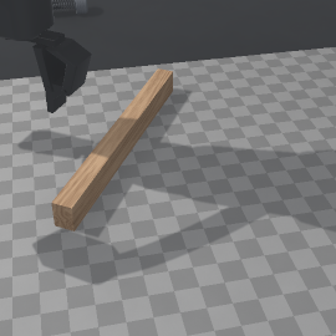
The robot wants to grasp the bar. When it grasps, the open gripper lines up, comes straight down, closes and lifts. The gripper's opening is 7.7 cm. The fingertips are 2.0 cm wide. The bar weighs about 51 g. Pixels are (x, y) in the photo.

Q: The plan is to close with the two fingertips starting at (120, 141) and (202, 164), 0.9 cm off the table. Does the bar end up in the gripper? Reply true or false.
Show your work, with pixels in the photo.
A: Way in: a finger hits the bar at (114, 134).
Answer: false
